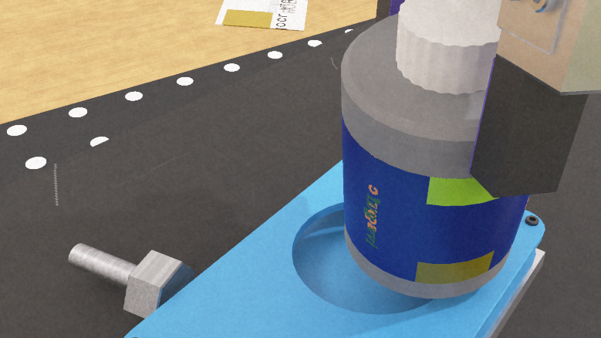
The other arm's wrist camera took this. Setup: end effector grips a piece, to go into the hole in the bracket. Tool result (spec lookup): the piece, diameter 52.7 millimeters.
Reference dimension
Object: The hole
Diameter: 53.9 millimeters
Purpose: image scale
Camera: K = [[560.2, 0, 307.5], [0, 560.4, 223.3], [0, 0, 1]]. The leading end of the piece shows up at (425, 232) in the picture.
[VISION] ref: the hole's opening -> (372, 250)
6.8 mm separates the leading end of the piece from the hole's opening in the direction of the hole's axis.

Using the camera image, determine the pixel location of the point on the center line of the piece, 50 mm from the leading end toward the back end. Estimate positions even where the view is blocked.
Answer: (444, 111)
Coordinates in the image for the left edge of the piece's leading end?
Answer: (351, 224)
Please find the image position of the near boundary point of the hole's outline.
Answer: (361, 313)
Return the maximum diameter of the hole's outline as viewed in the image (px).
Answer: 164 px
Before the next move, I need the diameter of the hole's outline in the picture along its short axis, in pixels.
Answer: 113 px
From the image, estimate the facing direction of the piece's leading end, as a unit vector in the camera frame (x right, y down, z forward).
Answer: [0.07, 0.64, 0.77]
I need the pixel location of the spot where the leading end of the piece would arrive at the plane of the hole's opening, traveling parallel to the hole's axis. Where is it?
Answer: (422, 247)
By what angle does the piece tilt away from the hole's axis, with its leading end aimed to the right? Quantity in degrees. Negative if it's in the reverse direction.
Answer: +1.2
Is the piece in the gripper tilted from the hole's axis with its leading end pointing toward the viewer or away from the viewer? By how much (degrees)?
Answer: Away, 9.1°
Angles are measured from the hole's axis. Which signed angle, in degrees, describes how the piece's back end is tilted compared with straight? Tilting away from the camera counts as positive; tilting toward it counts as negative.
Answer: -9.1°
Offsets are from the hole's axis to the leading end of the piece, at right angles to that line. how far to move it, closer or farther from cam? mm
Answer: closer, 4.7 mm
